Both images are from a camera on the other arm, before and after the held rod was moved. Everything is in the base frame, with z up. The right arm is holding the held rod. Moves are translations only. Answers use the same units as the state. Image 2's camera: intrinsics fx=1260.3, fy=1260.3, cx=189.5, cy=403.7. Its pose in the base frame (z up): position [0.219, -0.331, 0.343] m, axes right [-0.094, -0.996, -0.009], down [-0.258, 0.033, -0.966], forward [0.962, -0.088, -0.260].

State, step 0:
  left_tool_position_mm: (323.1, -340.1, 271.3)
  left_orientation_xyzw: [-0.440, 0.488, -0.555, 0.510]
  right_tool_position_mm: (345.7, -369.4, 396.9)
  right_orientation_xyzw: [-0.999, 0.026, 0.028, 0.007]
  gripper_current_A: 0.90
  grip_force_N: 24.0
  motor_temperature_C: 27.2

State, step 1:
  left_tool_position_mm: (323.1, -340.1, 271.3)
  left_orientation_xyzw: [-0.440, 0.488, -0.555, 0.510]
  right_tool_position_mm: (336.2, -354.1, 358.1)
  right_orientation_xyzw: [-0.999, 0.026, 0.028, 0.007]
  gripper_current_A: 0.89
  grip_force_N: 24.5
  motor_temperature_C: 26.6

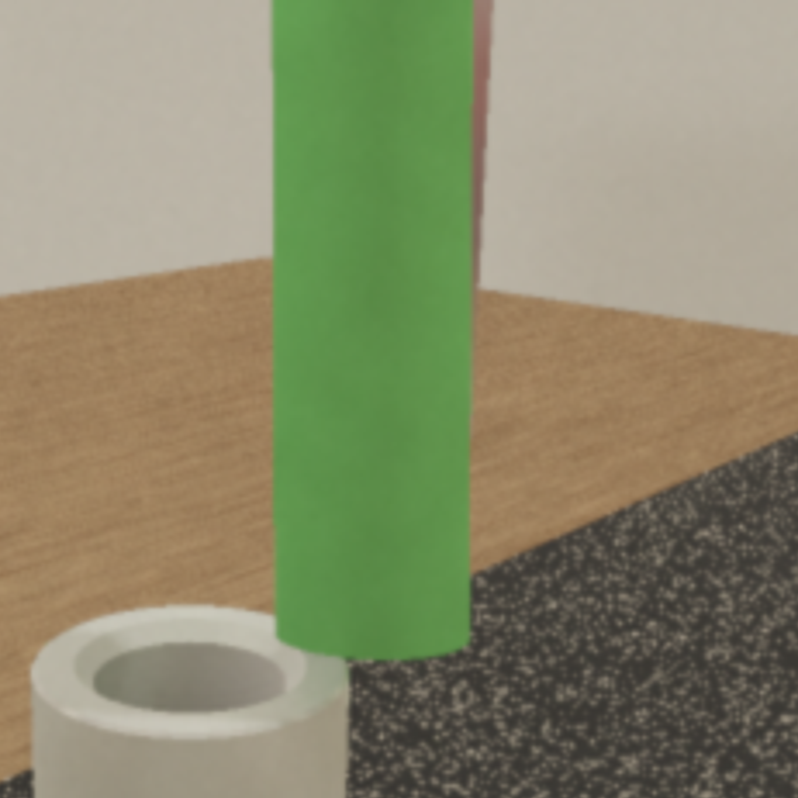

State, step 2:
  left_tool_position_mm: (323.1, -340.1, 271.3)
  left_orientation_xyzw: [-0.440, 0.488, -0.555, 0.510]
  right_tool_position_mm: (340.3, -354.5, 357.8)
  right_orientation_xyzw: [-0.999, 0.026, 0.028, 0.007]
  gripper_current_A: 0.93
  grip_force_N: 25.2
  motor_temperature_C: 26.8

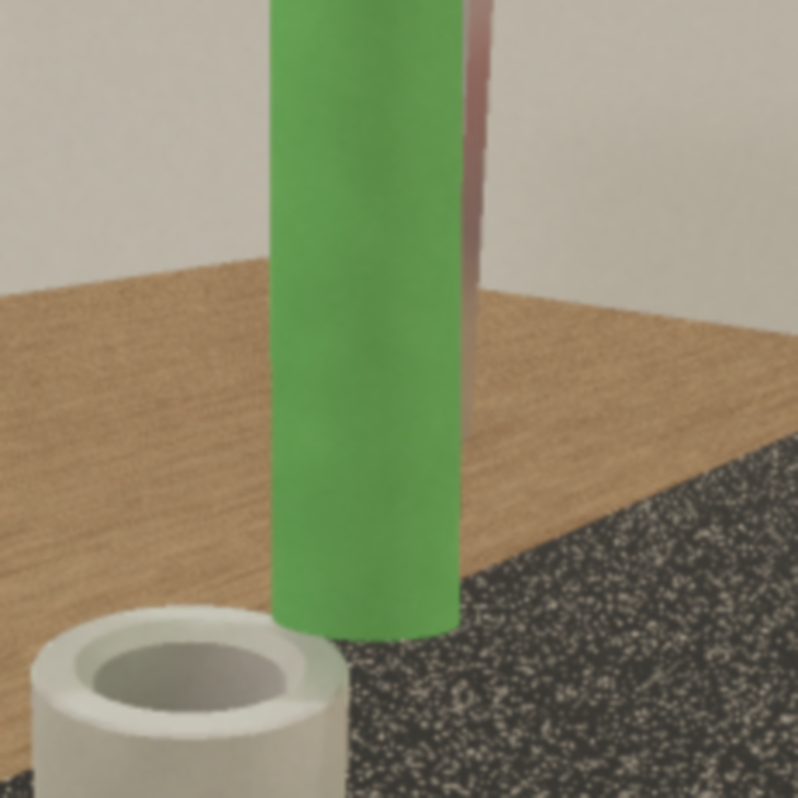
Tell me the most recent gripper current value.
0.93 A

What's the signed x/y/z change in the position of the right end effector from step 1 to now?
(4.1, -0.4, -0.3)

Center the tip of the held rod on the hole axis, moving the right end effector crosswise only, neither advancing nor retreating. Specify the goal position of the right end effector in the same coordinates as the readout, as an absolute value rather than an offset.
(341.7, -338.3, 358.0)

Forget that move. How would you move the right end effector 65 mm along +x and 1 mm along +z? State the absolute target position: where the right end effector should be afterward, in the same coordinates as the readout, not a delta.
(405.3, -354.5, 358.8)
